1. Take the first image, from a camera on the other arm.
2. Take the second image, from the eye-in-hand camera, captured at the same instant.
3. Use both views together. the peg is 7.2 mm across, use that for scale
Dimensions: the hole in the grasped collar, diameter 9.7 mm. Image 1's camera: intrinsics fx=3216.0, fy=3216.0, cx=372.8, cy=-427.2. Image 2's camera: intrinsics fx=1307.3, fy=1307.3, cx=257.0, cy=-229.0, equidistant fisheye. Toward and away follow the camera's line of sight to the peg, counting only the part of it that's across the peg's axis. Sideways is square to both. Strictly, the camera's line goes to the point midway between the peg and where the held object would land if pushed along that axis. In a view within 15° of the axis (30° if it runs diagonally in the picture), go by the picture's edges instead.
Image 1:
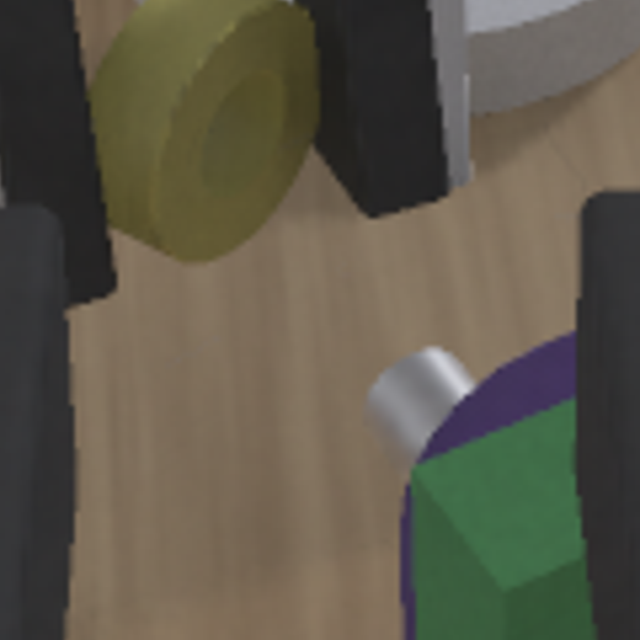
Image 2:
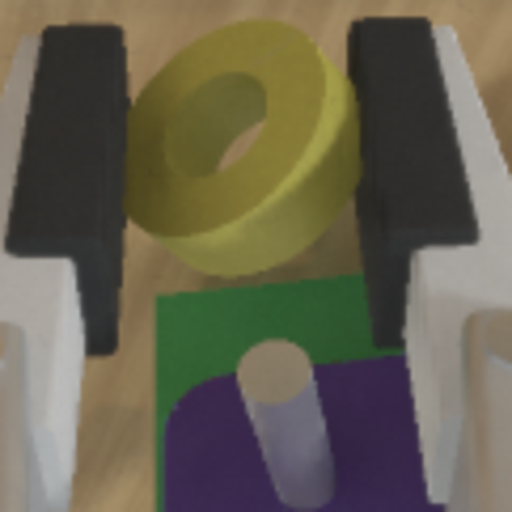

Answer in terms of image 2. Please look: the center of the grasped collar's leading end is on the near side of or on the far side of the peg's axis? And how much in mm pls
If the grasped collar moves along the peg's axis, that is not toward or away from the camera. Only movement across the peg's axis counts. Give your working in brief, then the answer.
Image 2: leading end at [263, 168], peg at [274, 371]
Image 1: leading end at [244, 134], peg at [413, 396]
Let g be the gap along the axis, d the offset away from image 2's camera, and s the offset to the right in image 2
s ≈ 3.6 mm
In image 2 it looks 16.2 mm out along the axis: 0.47 g + 0.88 d - 0.03 s = 16.2
In image 1 it looks 21.6 mm out along the axis: 0.78 g - 0.52 d - 0.35 s = 21.6
Solving: g = 30.7 mm, d = 2.1 mm
=> far side, 2.1 mm

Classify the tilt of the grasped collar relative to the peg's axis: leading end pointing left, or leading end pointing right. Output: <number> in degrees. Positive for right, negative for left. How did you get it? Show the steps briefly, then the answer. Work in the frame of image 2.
Leading end at [263, 168]
10 mm back along its center line: [193, 104]
If it were straight, that would be at [246, 90]
The difference has a component of 54.8 px left
At about 13.23 px/mm, that's 54.8 / 13.23 = 4.1 mm
Its rear end leans asin(4.1 / 10) = 24° that way, so its leading end points right
=> 24

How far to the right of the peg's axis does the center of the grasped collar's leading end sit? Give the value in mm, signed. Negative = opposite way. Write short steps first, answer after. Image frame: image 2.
Leading end at [263, 168], peg at [274, 371]
Gap along the axis ≈ 30.7 mm
Pushed straight on, it lands at [305, 346]
Its miss has a component of 36.5 px right
Scale that way ≈ 10.21 px/mm
Offset = 36.5 / 10.21 = 3.6 mm
=> 3.6

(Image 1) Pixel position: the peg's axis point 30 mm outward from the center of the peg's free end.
[205, 126]

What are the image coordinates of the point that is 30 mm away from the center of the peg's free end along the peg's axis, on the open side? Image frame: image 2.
[226, 202]

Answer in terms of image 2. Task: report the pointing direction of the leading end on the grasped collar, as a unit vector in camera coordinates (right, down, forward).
[0.54, 0.67, 0.51]

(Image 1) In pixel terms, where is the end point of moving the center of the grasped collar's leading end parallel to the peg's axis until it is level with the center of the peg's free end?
[458, 407]
